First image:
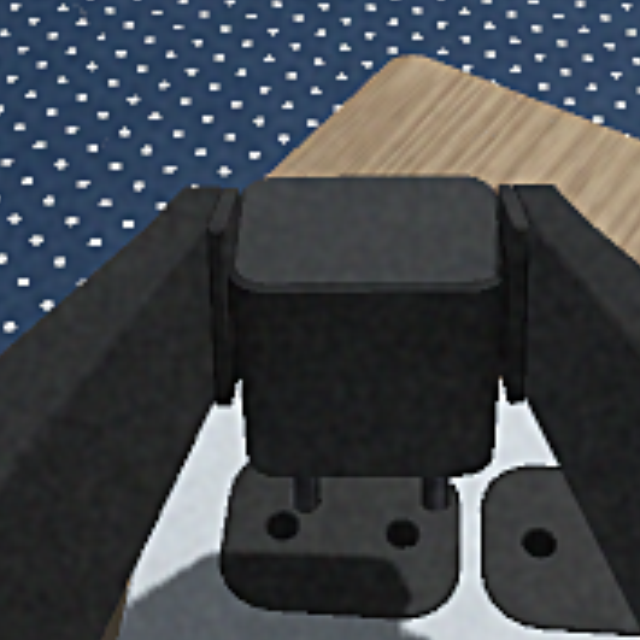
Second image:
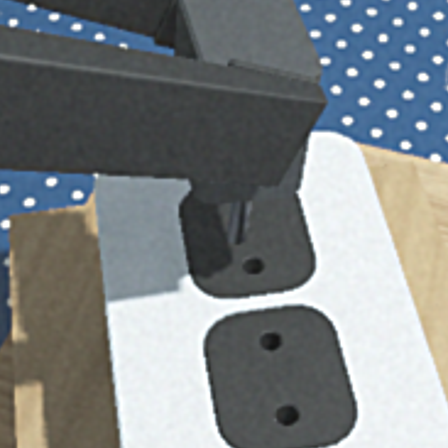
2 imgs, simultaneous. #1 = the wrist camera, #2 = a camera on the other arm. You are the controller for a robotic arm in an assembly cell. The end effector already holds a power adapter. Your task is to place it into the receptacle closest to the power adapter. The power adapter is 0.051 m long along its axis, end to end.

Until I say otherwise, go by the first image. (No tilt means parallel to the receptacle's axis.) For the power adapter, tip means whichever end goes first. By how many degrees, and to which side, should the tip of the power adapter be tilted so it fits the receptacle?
2° to the left
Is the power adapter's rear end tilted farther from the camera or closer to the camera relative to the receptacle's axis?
farther
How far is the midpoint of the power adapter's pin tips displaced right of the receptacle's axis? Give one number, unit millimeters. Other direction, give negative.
4.2
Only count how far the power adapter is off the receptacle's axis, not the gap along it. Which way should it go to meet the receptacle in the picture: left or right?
Left
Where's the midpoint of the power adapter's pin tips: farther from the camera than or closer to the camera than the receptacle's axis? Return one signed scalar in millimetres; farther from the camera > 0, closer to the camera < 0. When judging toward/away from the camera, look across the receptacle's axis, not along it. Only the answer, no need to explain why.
-5.1
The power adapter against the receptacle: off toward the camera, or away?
toward the camera
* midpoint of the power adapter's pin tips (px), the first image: [370, 503]
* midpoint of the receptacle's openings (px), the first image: [342, 529]
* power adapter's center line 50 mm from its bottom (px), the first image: [368, 230]
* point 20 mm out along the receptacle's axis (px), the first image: [344, 453]
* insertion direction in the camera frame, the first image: [-0.02, 0.71, 0.70]
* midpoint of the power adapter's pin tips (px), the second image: [226, 208]
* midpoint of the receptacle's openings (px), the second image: [246, 234]
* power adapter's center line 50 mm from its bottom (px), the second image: [248, 29]
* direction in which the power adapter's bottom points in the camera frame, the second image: [-0.07, 0.74, 0.67]
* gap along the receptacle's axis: 15.0 mm
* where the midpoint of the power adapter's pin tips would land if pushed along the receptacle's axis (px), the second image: [228, 251]
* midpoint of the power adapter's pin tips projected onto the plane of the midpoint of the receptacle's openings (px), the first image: [367, 558]
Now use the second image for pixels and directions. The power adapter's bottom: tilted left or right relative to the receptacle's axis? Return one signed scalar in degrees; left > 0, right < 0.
6
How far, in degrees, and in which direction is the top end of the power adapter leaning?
6° to the right
